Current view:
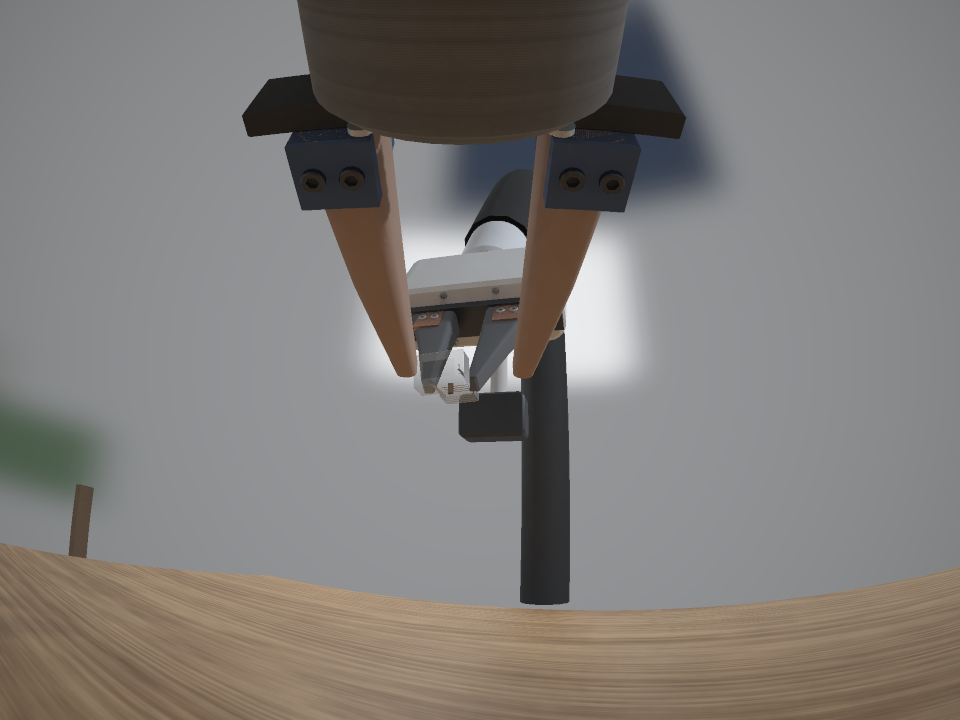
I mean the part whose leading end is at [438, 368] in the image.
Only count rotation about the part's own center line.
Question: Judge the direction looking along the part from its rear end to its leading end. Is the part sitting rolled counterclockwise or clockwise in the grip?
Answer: Clockwise
